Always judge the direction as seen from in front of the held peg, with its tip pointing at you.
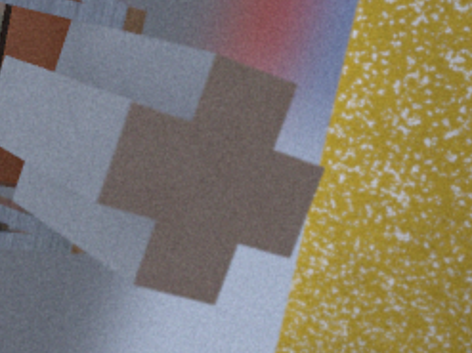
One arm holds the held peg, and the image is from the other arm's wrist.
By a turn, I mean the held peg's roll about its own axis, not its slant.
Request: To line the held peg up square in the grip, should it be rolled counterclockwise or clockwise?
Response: counterclockwise

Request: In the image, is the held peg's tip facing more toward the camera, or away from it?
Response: toward

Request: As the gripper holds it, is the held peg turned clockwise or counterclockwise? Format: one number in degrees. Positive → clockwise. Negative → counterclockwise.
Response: +6
